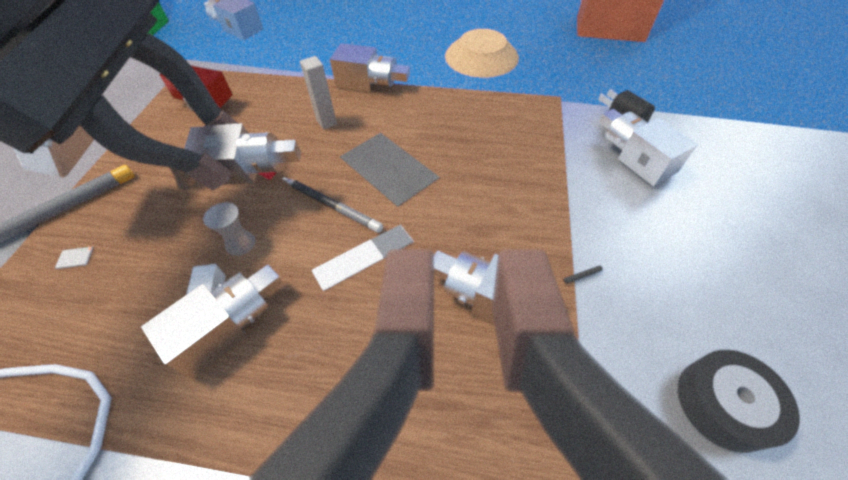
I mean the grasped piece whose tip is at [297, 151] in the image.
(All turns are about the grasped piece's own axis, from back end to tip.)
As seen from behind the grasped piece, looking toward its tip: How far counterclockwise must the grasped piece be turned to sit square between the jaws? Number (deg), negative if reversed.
10
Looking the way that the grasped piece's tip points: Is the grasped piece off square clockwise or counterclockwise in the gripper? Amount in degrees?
10 degrees clockwise
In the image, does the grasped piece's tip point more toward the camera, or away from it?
Toward
